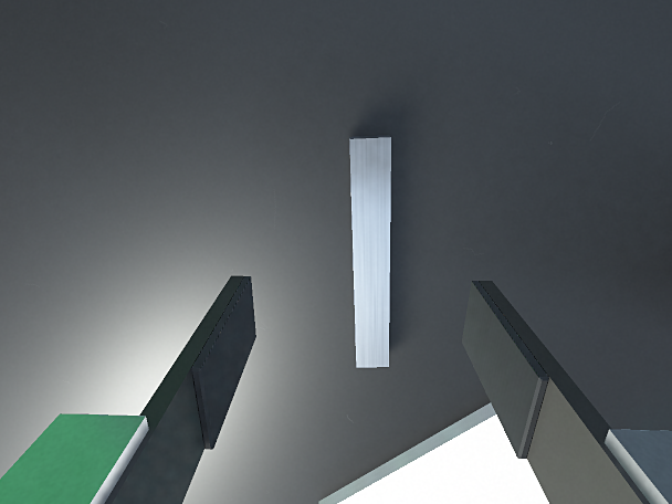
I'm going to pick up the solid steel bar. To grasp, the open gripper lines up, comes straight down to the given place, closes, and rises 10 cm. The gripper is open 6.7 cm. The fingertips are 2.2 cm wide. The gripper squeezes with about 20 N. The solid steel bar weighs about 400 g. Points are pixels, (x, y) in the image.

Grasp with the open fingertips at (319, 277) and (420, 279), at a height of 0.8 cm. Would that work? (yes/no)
yes
